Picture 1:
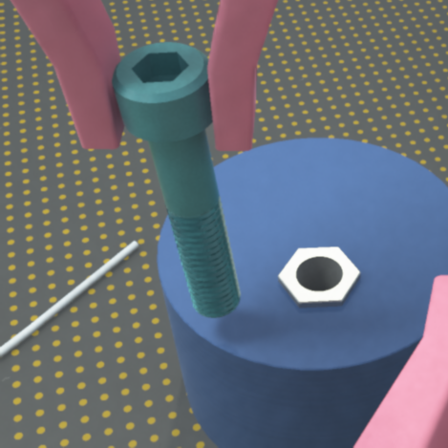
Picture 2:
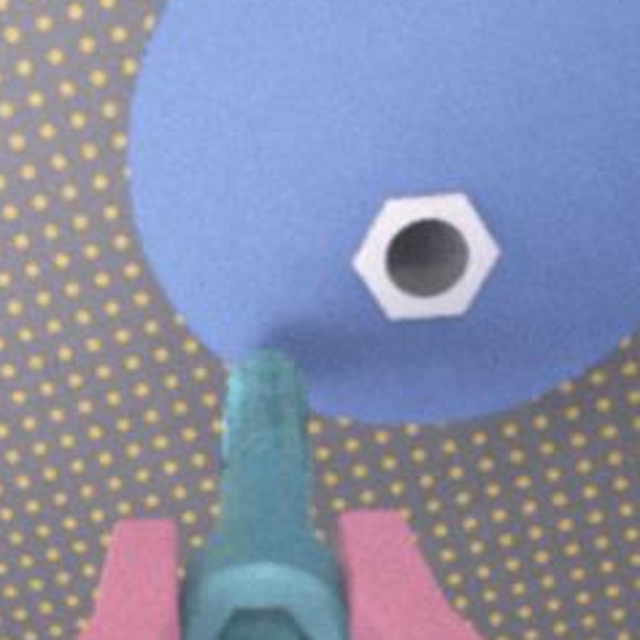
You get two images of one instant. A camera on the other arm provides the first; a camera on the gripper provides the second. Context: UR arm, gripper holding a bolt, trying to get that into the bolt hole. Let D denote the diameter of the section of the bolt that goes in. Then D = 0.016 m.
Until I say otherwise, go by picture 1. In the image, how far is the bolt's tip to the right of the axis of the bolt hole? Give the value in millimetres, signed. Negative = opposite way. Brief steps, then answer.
Tip at (217, 300), bolt hole at (319, 273)
Gap along the axis ≈ 12.1 mm
Pushed straight in, it lands at (220, 322)
Its miss has a component of 102.7 px to the left
Scale that way ≈ 2.9 px/mm
Offset = 102.7 / 2.9 = 35.4 mm
So: -35.4
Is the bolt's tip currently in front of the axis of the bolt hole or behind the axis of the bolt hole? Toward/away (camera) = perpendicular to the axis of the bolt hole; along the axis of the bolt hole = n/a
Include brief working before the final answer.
Picture 1: tip at (217, 300), bolt hole at (319, 273)
Picture 2: tip at (267, 383), bolt hole at (426, 258)
Let g be the gap along the axis, d the offset away from picture 1's camera, and s the offset to the right in picture 1
s ≈ -35.5 mm
In picture 1 it looks -7.4 mm out along the axis: 0.66 g + 0.75 d + 0.07 s = -7.4
In picture 2 it looks 8.2 mm out along the axis: 0.33 g - 0.89 d + 0.32 s = 8.2
Solving: g = 12.3 mm, d = -17.4 mm
So: In front
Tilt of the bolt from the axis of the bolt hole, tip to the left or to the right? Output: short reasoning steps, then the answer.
Tip at (217, 300)
50 mm back along its center line: (190, 191)
If it were straight, that would be at (198, 189)
The difference has a component of 8.3 px to the left
At about 3.56 px/mm, that's 8.3 / 3.56 = 2.3 mm
Its back end leans asin(2.3 / 50) = 3° that way, so its tip points to the right
So: Right
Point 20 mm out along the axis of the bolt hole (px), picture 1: (318, 235)
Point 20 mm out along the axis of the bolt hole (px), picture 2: (442, 289)
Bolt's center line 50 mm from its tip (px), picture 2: (265, 498)
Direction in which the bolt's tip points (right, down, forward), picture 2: [0.12, -0.43, 0.90]
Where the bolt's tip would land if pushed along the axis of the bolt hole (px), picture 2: (264, 361)
